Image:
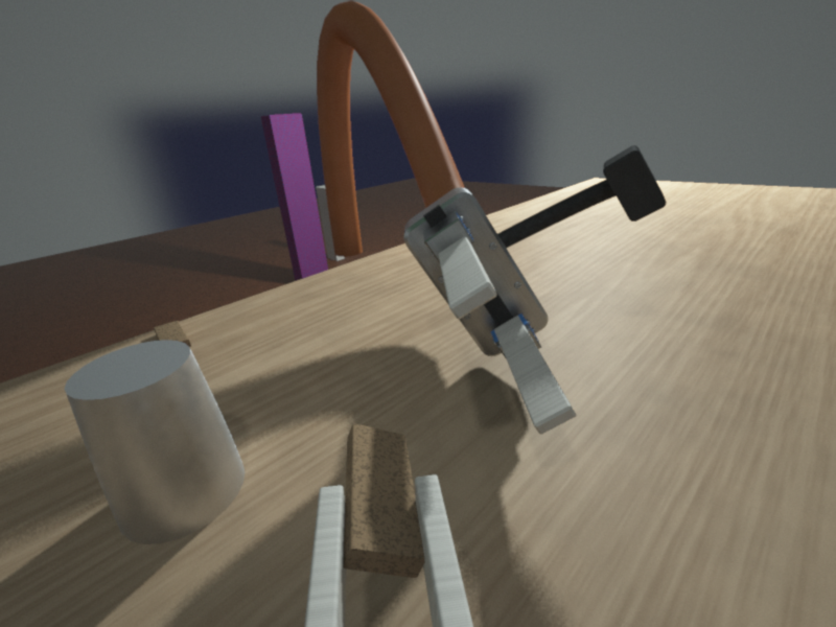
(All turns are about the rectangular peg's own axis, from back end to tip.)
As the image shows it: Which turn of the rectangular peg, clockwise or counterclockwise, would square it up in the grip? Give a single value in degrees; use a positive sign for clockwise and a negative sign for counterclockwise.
-22
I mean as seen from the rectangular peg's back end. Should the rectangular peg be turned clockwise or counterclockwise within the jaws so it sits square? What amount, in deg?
Counterclockwise, 22°
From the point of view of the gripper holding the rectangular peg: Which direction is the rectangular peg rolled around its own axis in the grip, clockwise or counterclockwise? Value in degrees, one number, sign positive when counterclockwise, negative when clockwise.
-22
